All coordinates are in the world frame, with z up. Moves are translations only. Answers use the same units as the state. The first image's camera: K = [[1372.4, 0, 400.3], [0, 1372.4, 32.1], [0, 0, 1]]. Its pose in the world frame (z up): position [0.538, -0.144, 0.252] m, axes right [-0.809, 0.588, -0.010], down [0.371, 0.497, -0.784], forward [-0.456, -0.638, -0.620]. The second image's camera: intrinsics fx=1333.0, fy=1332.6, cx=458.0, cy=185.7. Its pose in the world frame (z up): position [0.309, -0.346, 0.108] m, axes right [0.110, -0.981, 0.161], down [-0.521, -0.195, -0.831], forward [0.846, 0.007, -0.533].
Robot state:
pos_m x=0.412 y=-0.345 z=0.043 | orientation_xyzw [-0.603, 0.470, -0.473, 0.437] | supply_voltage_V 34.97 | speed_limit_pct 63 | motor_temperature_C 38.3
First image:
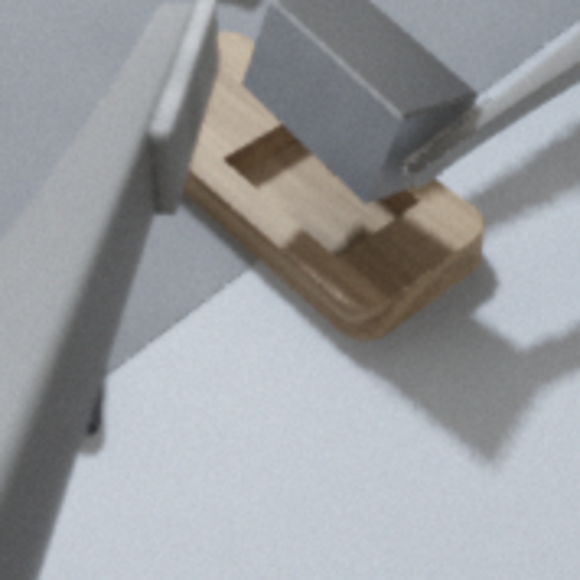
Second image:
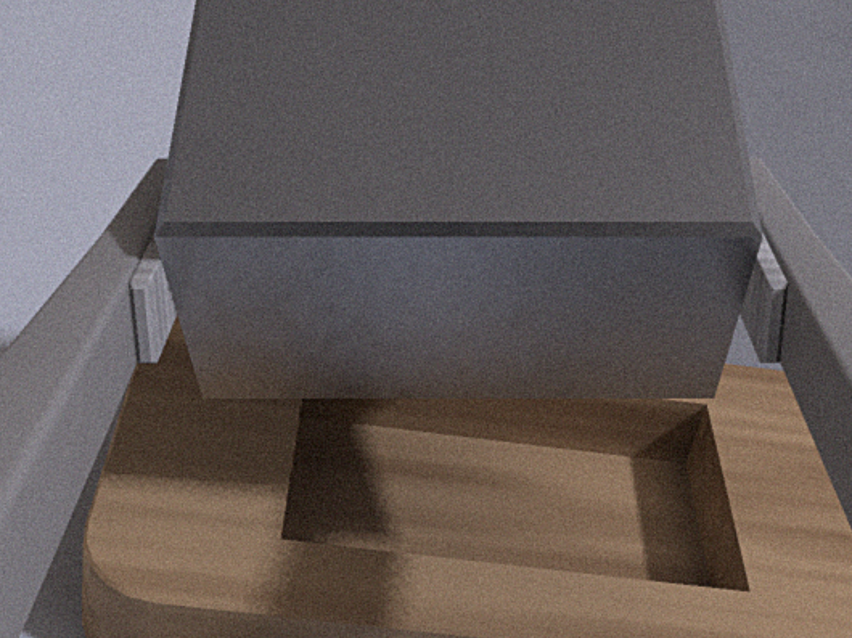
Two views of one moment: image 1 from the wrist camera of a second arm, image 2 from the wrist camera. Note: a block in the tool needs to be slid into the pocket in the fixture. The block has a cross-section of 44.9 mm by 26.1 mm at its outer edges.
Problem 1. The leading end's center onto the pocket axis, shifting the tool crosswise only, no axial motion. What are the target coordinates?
x=0.413 y=-0.355 z=0.043
